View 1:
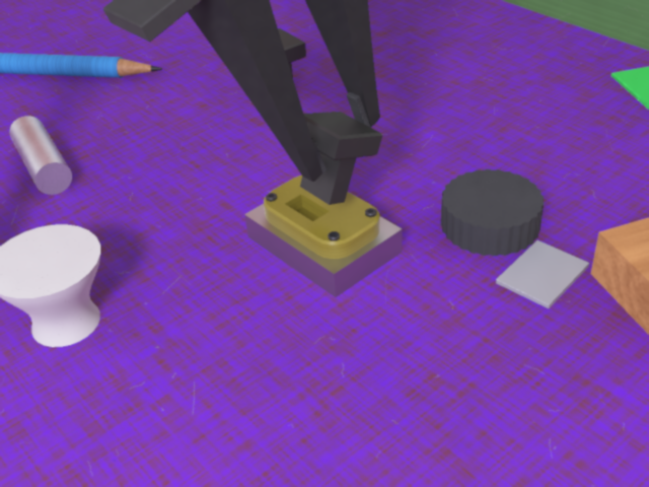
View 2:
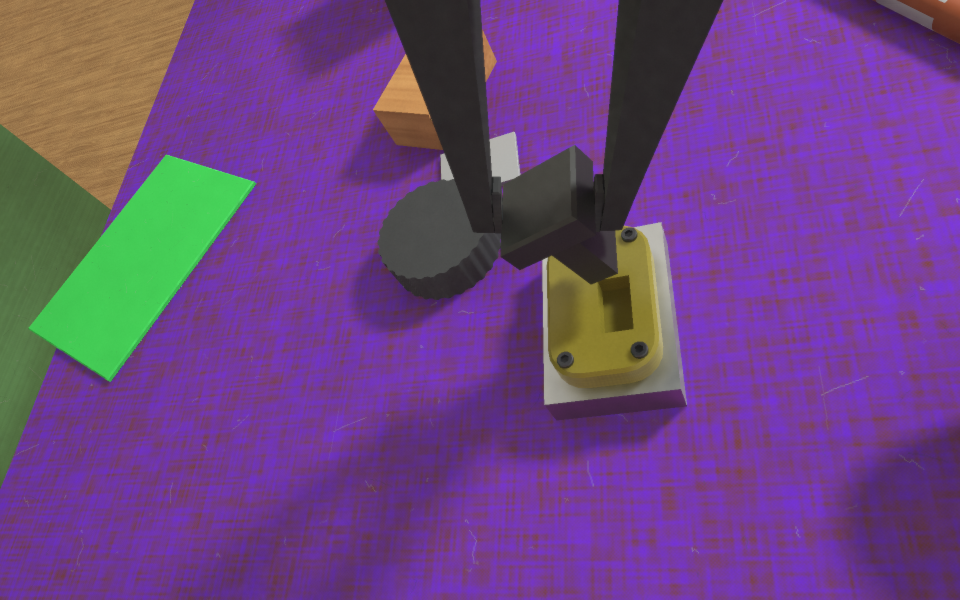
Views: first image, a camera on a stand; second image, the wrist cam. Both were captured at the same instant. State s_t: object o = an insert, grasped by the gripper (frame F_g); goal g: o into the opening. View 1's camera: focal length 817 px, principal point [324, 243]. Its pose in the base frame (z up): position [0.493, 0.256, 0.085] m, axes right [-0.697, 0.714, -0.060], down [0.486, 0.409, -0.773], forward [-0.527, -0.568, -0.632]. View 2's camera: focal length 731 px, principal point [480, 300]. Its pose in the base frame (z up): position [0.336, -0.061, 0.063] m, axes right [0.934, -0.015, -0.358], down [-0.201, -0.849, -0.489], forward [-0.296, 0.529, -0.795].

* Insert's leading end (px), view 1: [322, 194]
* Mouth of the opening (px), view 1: [306, 207]
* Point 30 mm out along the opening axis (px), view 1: [301, 147]
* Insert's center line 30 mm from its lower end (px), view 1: [339, 124]
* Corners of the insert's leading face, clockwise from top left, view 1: [299, 186], [315, 184], [344, 202], [329, 205]
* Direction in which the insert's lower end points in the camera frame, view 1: [-0.23, 0.88, 0.42]
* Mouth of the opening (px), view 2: [614, 304]
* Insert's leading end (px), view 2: [603, 253]
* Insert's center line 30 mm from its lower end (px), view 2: [536, 200]
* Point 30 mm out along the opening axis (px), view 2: [590, 247]
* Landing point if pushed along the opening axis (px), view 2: [611, 274]
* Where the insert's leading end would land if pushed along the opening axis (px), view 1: [323, 217]
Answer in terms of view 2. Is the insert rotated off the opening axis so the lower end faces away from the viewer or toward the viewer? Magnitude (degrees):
Toward, 8°
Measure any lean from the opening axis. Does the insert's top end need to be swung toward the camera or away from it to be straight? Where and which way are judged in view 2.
The top end needs to be swung toward the camera.
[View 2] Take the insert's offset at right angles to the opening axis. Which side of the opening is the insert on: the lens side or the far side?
the far side
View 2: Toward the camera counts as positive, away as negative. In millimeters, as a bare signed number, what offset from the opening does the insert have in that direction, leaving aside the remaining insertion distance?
-10
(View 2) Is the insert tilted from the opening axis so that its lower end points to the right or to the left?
Right
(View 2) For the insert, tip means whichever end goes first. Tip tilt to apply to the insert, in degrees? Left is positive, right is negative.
+20°
